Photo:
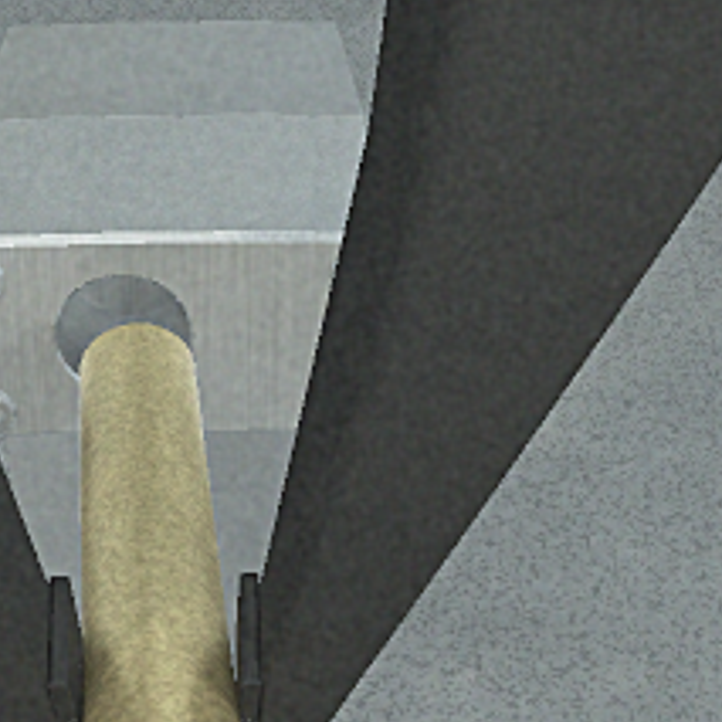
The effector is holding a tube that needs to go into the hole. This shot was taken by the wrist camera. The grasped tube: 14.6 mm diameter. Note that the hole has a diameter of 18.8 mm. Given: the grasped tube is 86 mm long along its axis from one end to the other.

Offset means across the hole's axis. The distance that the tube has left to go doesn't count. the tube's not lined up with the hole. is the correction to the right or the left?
to the left
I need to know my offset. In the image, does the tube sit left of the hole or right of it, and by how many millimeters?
Right of it, 2 mm
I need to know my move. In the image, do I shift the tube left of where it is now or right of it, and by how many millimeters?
Left of it, 2 mm
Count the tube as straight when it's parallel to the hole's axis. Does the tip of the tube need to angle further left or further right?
Further right
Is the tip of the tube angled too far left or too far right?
Too far left
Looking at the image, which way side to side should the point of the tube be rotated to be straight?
Right
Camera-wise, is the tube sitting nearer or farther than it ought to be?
nearer
